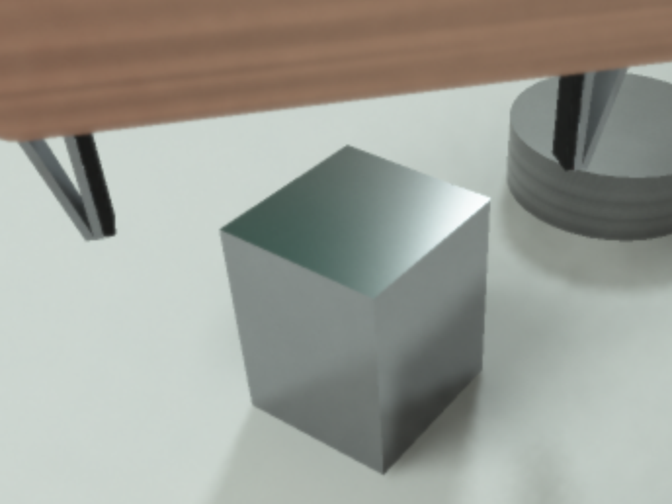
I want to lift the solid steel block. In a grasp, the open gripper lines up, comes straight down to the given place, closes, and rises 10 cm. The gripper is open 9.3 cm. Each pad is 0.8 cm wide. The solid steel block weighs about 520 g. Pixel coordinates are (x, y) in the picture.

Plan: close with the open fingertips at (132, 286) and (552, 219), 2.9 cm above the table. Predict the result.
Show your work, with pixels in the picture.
Way in: clear.
The fingers overlap it by 1.9 cm from their tips.
They meet a corner or a slope.
That's too steep for friction to hold.
Answer: It slips out as the fingers close.
